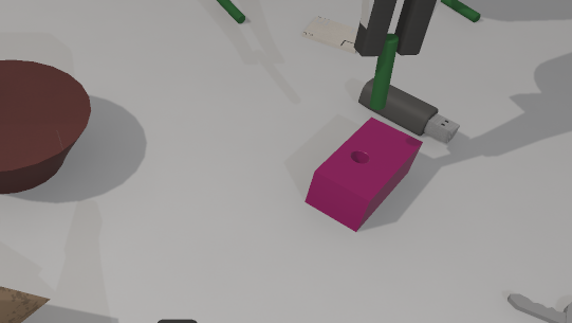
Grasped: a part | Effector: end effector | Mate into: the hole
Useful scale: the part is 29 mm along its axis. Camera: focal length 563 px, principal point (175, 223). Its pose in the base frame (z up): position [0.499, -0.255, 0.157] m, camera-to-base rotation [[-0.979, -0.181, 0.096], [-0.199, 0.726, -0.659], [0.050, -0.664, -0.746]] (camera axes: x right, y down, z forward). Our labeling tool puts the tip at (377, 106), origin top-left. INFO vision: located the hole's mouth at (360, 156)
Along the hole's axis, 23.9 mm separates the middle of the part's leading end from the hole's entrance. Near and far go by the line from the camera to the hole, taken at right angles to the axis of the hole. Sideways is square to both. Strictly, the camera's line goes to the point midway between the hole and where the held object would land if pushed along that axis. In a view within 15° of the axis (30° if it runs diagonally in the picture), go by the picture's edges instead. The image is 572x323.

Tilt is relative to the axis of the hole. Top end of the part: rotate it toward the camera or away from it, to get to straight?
Away
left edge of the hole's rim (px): (351, 153)
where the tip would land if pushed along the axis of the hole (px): (358, 154)
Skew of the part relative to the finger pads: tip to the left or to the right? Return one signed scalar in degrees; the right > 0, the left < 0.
10
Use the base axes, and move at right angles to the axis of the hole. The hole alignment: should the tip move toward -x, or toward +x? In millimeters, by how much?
-x, 0.6 mm
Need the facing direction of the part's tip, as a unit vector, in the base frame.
[-0.16, -0.06, -0.98]
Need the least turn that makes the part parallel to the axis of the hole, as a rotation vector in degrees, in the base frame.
[3, -9, 0]
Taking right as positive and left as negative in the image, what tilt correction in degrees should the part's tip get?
-8°
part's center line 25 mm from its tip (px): (388, 47)
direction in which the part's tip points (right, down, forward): [0.12, 0.64, 0.76]
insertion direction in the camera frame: [-0.05, 0.66, 0.75]
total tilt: 10 deg
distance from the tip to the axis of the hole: 1.6 mm
